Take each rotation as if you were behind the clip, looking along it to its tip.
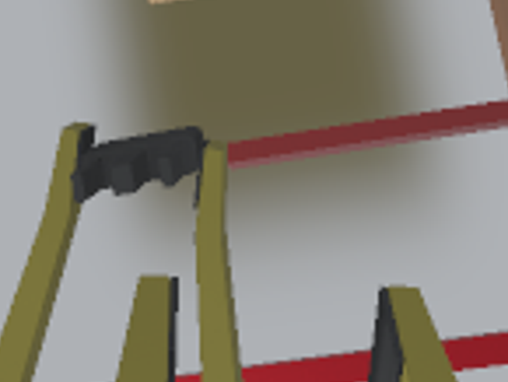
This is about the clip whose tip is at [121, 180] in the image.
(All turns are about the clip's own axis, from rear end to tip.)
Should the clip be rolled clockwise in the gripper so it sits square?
no
